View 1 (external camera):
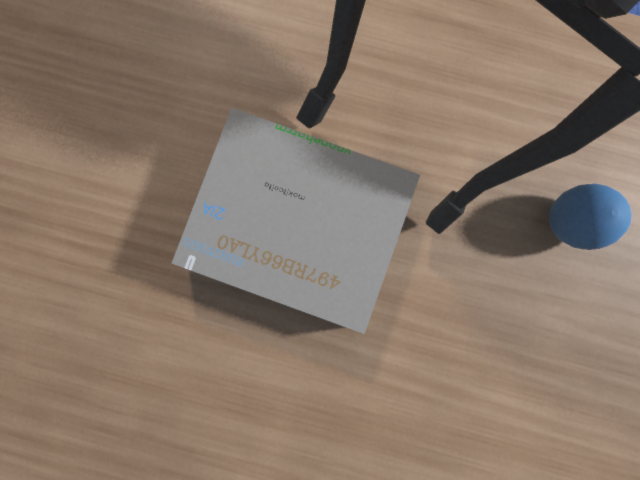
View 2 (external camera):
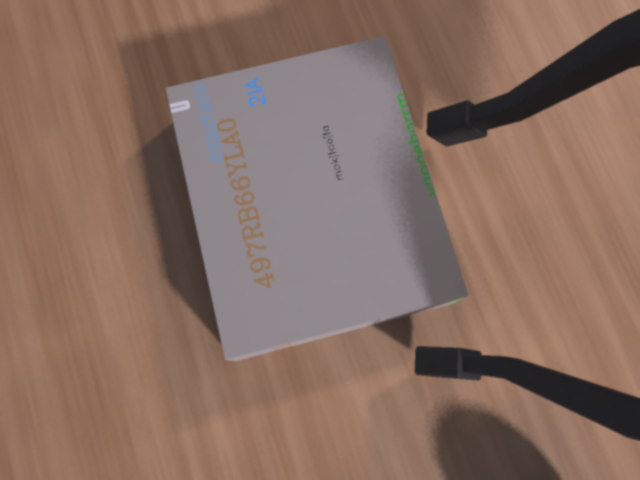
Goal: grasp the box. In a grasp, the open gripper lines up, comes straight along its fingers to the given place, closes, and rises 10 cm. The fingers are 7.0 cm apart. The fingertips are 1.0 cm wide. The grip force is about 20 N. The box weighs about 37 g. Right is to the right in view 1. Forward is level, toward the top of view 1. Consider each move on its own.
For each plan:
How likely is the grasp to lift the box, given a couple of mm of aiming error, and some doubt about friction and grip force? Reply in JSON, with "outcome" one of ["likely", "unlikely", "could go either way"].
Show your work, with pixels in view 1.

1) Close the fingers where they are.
Open fingertips: (315, 126) and (427, 217)
Their height above the table: 1.1 cm
Way in: clear.
The fingers overlap it by 1.4 cm from their tips.
They meet a corner or a slope.
That's too steep for friction to hold.
Answer: {"outcome": "unlikely"}

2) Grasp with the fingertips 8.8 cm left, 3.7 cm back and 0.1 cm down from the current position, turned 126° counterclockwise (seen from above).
Open fingertips: (182, 320) and (195, 175)
Their height above the table: 1.0 cm
Way in: clear.
The fingers overlap it by 0.9 cm from their tips.
They only catch its edge, so the first finger pushes it aside.
Answer: {"outcome": "unlikely"}
